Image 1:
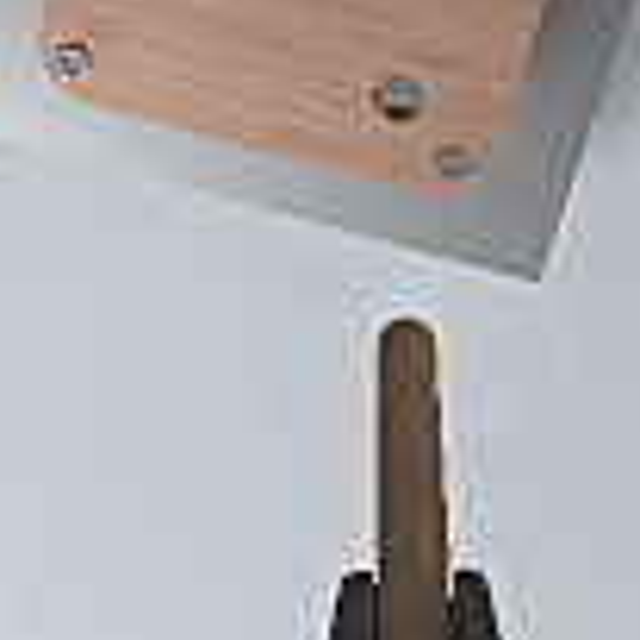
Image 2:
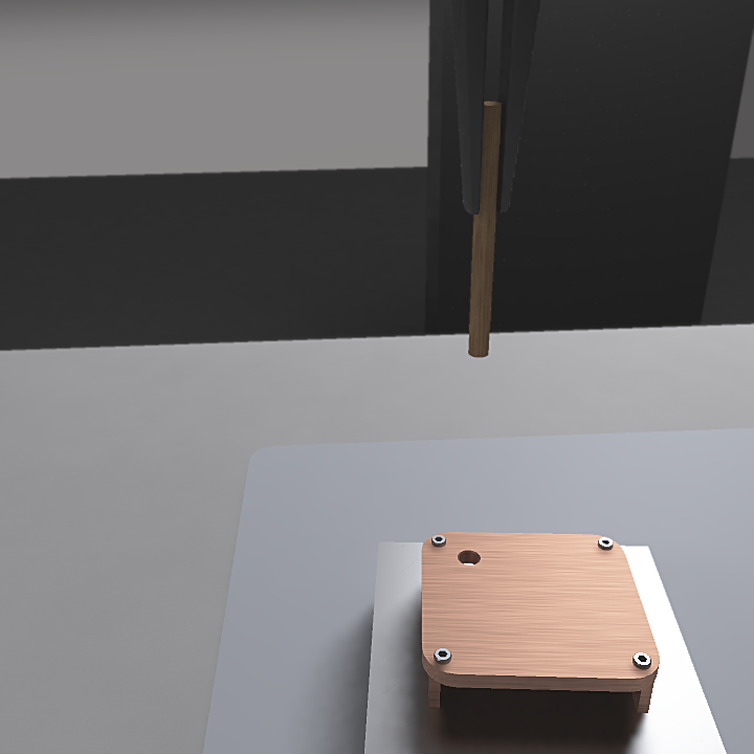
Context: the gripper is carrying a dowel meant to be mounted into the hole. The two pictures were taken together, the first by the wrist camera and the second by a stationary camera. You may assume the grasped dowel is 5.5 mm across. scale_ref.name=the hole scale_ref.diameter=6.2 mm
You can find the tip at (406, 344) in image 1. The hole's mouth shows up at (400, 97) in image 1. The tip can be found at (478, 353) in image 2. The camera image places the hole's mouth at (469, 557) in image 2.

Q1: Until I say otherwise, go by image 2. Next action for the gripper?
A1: It's lined up and straight, so push it straight in.
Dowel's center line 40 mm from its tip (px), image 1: (413, 609)
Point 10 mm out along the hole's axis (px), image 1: (400, 122)
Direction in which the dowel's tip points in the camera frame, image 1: [-0.01, -0.24, 0.97]
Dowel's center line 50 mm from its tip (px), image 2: (487, 169)
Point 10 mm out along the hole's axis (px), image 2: (470, 532)
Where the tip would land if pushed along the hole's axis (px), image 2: (468, 557)
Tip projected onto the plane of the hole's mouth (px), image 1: (400, 97)
